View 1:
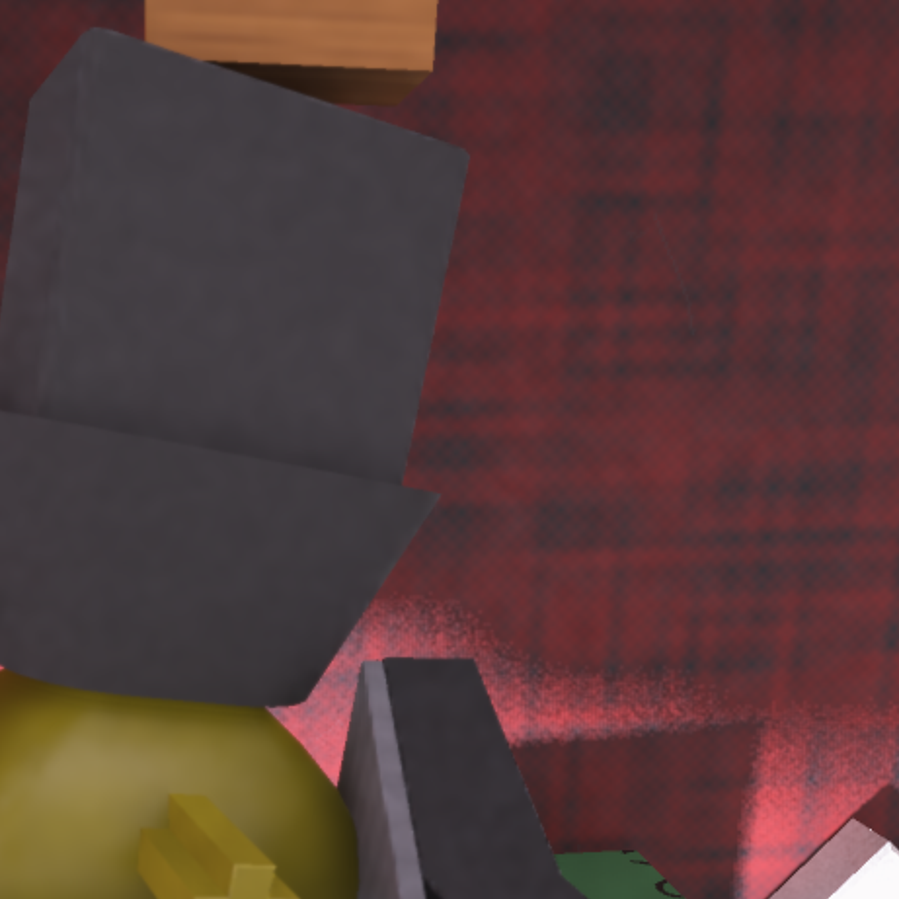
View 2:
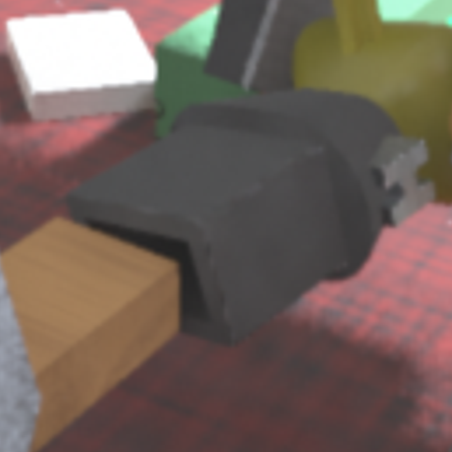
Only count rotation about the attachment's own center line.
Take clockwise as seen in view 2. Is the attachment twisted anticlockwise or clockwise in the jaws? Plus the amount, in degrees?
18° anticlockwise
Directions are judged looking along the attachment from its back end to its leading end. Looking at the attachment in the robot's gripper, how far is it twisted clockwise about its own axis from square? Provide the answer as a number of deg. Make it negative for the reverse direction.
18
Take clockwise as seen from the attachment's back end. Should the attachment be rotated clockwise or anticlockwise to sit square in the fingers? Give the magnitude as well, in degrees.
18° anticlockwise
